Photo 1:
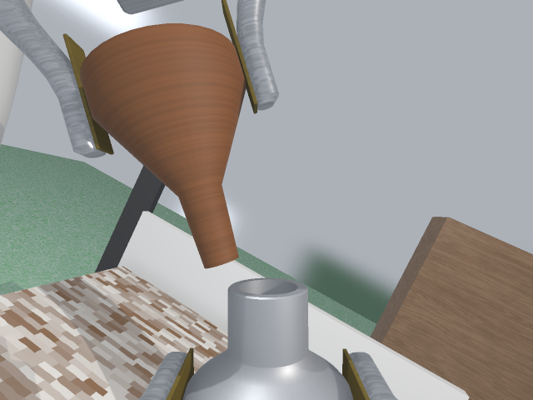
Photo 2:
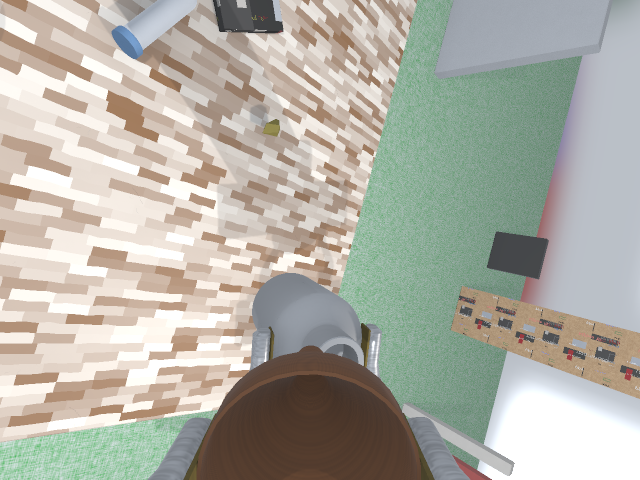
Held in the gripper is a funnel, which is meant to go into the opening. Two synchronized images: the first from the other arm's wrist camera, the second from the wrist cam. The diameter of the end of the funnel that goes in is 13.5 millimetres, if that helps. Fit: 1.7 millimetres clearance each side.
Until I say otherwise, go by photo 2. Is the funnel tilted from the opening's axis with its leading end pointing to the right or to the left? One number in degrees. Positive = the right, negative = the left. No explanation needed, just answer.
17

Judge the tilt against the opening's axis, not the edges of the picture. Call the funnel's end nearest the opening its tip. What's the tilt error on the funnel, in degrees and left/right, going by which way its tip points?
17° right

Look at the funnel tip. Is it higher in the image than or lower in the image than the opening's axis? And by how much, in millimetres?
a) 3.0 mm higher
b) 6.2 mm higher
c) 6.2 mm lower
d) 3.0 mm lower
b

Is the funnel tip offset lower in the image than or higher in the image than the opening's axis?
Higher

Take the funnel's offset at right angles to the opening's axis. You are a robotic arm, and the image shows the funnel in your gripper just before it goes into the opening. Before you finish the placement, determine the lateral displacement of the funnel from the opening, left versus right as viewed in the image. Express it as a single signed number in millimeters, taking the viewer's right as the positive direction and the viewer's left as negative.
-13.7 mm

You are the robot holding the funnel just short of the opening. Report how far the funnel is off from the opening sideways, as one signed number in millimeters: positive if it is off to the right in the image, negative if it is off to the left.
-13.7 mm

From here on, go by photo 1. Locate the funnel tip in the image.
[221, 262]

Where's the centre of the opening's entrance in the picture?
[268, 286]

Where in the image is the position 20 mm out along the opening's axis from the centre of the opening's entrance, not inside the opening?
[267, 216]

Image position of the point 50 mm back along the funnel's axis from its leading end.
[174, 105]

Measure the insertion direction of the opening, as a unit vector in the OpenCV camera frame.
[0.00, 1.00, -0.04]

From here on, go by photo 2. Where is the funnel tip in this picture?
[310, 359]

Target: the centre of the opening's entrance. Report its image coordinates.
[339, 364]

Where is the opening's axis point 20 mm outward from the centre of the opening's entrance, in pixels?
[359, 387]

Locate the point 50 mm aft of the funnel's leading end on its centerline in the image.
[309, 446]

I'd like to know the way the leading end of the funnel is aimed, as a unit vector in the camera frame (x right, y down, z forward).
[-0.02, -0.07, 1.00]

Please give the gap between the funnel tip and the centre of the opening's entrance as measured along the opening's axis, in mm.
5.9 mm

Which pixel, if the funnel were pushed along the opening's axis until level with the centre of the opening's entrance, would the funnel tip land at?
[306, 353]

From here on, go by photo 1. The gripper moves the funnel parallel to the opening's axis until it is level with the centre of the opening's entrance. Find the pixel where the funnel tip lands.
[221, 282]

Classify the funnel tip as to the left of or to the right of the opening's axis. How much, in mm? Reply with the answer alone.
Left, 13.6 mm

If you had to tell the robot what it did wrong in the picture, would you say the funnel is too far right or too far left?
I'd say it's too far left.
